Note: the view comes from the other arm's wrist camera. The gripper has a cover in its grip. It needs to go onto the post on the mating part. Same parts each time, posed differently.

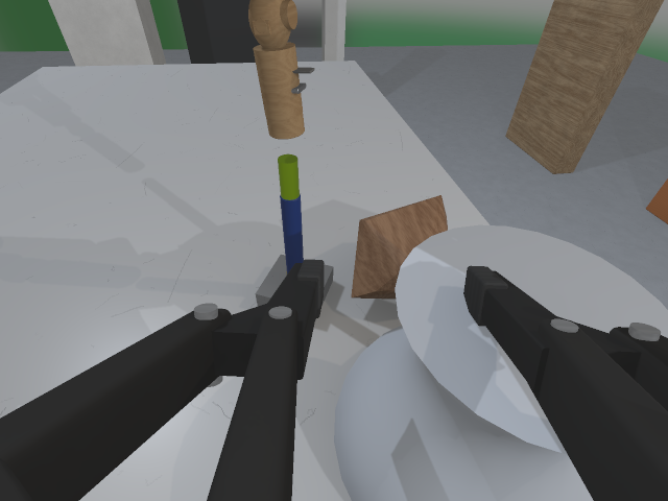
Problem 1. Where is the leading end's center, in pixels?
(287, 132)

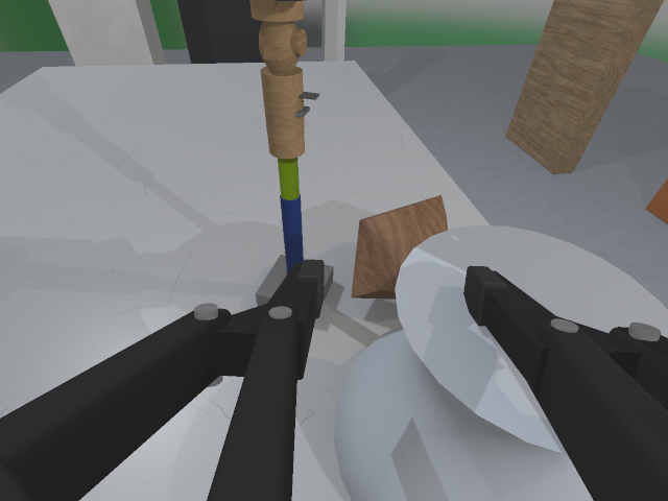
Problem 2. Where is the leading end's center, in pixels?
(287, 151)

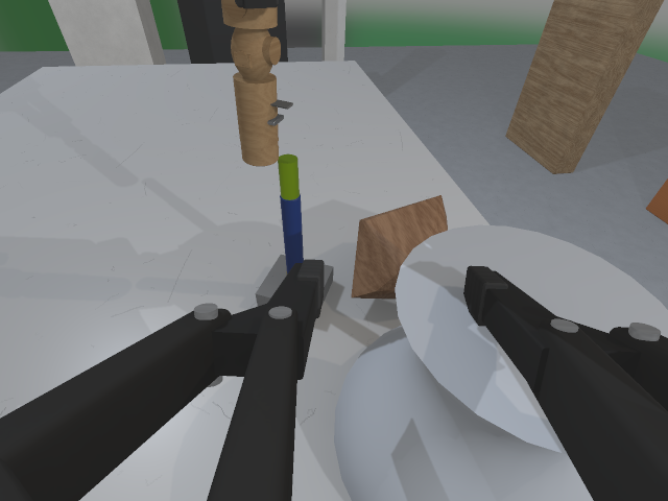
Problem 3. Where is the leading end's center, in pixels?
(260, 157)

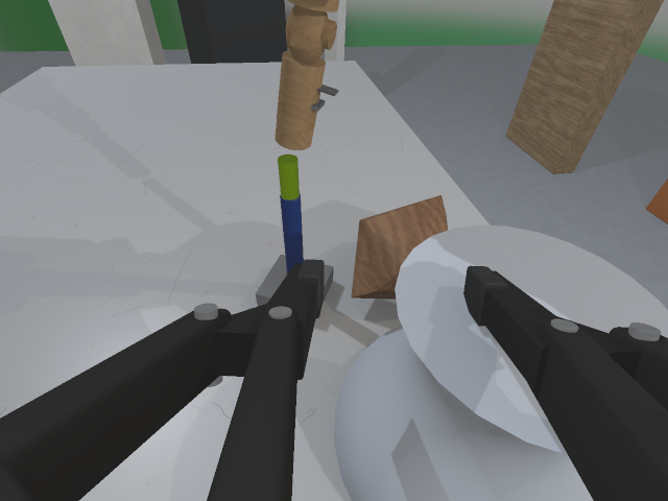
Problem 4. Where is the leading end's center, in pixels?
(293, 141)

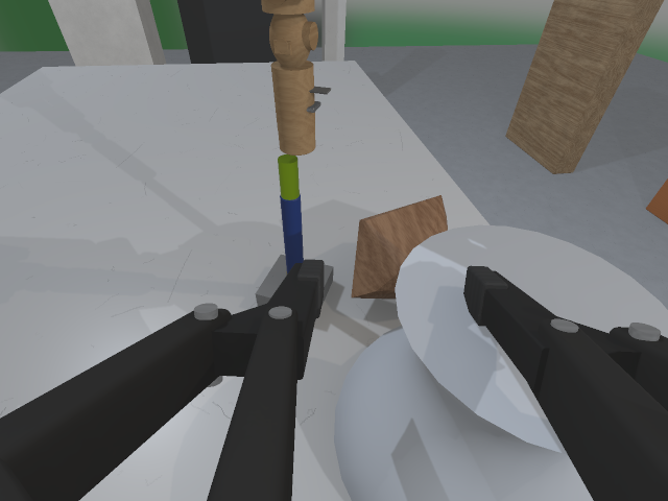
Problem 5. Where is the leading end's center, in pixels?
(297, 147)

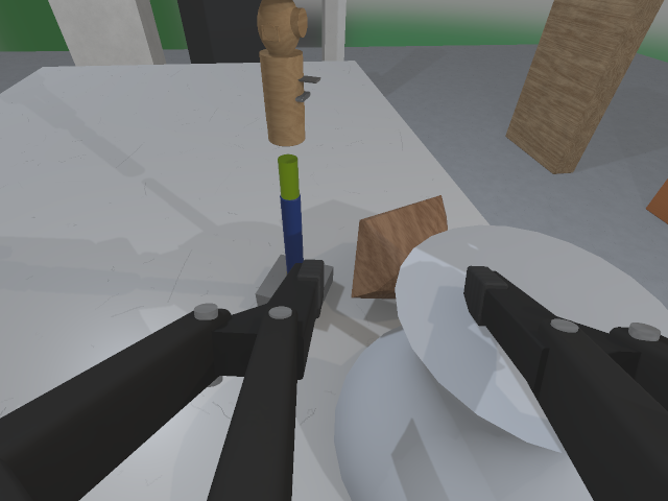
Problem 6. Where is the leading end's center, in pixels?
(287, 138)
